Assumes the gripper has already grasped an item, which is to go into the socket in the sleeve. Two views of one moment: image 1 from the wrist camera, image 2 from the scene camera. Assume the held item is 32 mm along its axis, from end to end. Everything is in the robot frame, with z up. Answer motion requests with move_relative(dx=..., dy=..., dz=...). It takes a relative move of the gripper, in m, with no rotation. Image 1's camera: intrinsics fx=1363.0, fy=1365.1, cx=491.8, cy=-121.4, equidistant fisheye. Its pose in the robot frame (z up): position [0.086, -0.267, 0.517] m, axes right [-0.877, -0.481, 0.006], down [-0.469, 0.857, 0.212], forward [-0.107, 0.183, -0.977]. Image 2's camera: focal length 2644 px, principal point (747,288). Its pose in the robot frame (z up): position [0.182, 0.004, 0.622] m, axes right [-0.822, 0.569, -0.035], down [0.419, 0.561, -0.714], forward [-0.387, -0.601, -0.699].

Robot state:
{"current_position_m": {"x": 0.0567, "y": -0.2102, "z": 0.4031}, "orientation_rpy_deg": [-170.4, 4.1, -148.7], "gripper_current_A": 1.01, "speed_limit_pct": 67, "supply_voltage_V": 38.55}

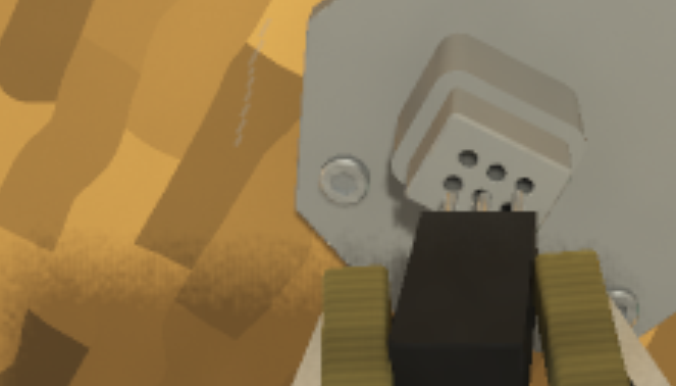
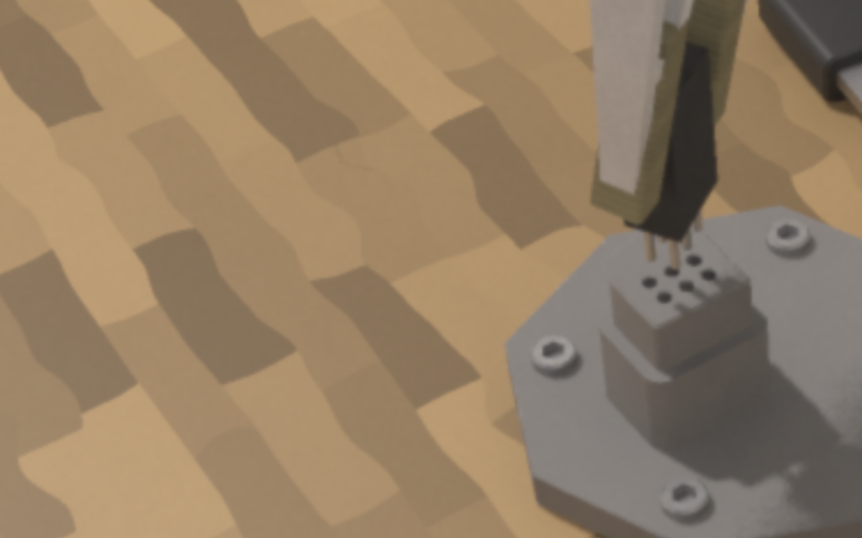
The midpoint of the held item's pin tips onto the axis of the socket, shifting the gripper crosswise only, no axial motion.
move_relative(dx=-0.0003, dy=0.0000, dz=0.0000)

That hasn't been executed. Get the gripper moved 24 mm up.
move_relative(dx=0.0000, dy=0.0000, dz=0.0240)
